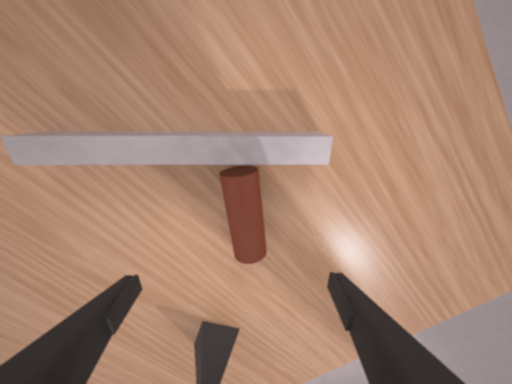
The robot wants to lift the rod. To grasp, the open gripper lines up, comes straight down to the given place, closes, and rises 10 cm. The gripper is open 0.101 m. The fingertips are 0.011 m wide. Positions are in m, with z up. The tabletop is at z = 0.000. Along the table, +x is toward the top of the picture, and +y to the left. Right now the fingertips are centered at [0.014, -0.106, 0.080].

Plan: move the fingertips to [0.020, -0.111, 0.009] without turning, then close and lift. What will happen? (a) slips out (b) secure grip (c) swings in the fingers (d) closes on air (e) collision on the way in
b
